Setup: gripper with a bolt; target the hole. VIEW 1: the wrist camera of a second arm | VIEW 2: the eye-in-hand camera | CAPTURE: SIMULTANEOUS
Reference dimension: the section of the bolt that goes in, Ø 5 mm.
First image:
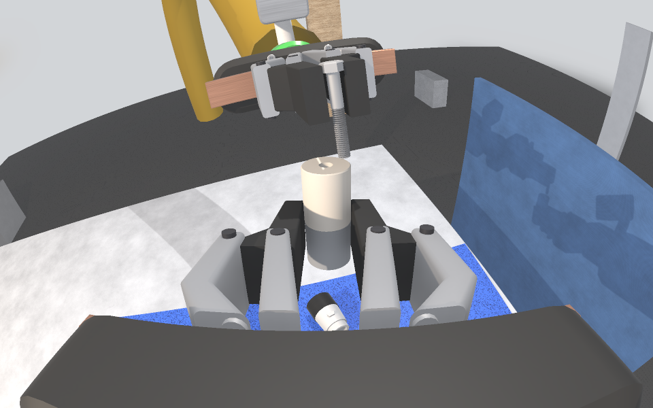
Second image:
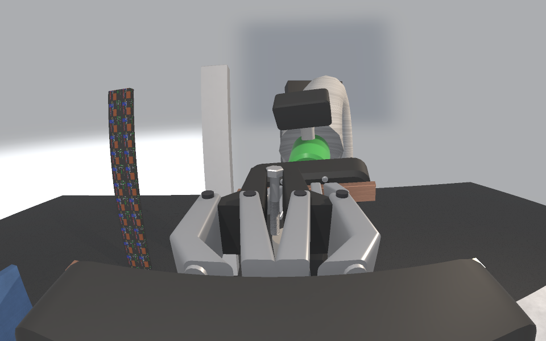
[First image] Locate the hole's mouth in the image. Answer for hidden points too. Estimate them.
[325, 164]
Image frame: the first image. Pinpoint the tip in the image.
[344, 156]
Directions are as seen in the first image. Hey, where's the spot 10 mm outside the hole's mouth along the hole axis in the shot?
[324, 140]
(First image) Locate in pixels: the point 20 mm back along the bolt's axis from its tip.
[337, 106]
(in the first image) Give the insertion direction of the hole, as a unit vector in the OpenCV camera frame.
[0.03, 0.88, 0.47]
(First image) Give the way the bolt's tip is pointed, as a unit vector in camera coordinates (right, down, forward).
[0.14, 0.86, 0.50]
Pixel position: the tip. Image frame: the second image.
[275, 233]
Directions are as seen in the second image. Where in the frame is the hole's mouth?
[289, 235]
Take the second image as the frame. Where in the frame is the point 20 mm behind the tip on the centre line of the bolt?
[274, 199]
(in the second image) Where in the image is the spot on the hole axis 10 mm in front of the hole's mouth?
[287, 219]
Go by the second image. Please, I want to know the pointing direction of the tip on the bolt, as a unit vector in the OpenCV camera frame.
[0.01, 0.95, 0.31]
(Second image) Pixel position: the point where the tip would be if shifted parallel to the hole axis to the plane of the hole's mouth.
[275, 237]
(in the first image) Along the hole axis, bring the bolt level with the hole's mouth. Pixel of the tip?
[344, 162]
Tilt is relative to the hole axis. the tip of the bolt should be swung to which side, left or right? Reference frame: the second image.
right
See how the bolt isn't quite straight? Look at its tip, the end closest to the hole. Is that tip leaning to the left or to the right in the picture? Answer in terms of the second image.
Left
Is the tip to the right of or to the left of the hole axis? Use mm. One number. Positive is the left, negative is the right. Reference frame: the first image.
-7
